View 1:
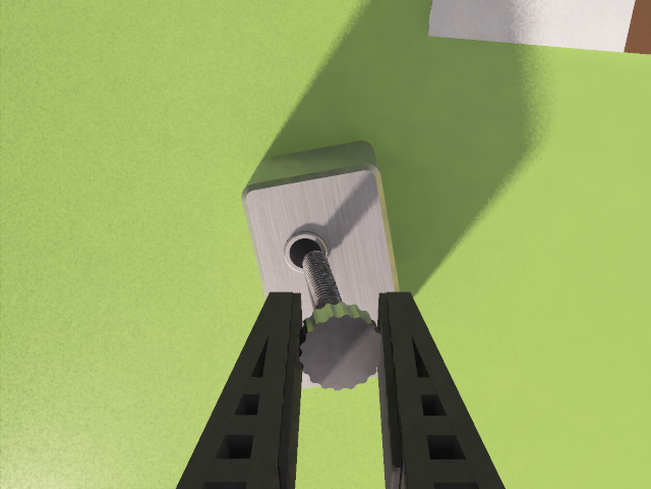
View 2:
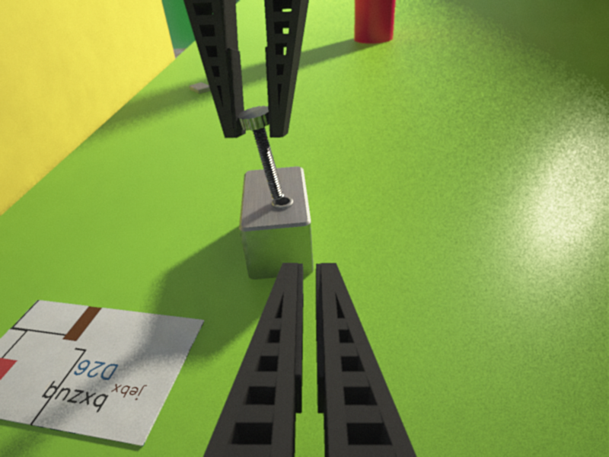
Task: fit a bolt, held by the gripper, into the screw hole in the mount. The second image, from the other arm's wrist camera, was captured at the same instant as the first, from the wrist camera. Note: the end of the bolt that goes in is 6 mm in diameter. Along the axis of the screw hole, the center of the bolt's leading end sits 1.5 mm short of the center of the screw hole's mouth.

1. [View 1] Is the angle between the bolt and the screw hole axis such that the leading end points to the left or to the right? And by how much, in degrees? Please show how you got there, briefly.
Leading end at x=314, y=262
30 mm back along its center line: x=332, y=321
If it were straight, that would be at x=308, y=320
The difference has a component of 23.5 px to the right
At about 5.39 px/mm, that's 23.5 / 5.39 = 4.4 mm
Its back end leans asin(4.4 / 30) = 8° that way, so its leading end points to the left
Answer: 8° left

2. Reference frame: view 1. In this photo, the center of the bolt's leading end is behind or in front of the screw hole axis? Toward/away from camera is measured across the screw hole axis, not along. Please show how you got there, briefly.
View 1: leading end at x=314, y=262, screw hole at x=305, y=253
View 2: leading end at x=277, y=196, screw hole at x=282, y=201
Let g be the gap along the axis, d the offset away from view 1's camera, and s the offset to the right in view 1
s ≈ 2.4 mm
In view 1 it looks 1.6 mm out along the axis: 0.35 g + 0.94 d - 0.02 s = 1.6
In view 2 it looks 2.3 mm out along the axis: 0.84 g + 0.51 d + 0.18 s = 2.3
Solving: g = 1.5 mm, d = 1.2 mm
Answer: Behind
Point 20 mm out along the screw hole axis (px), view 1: x=300, y=288
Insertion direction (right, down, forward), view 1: [0.01, -0.33, 0.95]
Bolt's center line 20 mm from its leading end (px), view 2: x=267, y=159
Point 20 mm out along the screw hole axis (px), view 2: x=278, y=163
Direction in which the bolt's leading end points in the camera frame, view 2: [0.20, 0.79, 0.57]
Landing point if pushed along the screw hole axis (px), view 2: x=278, y=199
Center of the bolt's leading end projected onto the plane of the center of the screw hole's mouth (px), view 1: x=315, y=259

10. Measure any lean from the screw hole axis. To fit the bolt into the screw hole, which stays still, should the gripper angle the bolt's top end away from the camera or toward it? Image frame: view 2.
Angle the top end 2 degrees toward the camera.

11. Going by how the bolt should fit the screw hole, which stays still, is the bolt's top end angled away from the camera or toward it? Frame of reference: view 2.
The top end is angled 2 degrees away from the camera.

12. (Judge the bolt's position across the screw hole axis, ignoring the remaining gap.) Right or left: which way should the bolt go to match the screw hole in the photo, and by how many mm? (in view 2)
Right, 1.9 mm

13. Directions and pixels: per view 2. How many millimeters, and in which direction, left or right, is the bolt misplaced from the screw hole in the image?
1.9 mm, left
